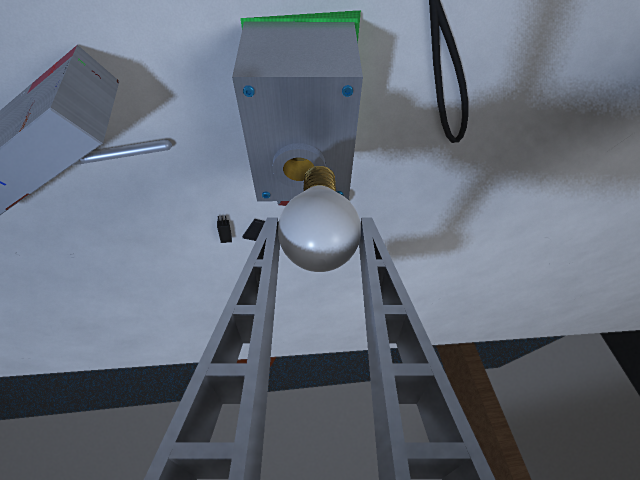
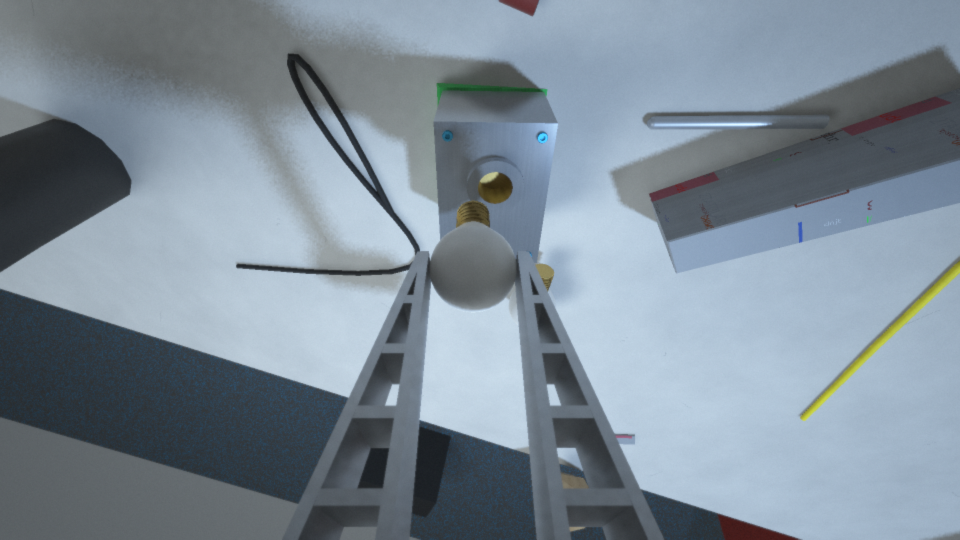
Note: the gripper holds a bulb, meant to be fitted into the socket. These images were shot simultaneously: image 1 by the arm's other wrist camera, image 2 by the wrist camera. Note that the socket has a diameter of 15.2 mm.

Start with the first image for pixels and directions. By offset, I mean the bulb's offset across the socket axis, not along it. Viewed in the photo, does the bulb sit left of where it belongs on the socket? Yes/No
No
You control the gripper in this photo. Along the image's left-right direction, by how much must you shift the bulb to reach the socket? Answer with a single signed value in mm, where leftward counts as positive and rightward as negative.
+9.3 mm
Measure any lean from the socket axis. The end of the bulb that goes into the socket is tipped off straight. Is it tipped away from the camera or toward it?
away
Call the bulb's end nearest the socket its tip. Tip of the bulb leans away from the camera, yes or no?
Yes
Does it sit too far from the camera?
No.
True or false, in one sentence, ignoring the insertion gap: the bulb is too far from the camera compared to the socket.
False, it is not too far from the camera.
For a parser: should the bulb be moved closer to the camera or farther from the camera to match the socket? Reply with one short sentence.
It should be moved farther from the camera.
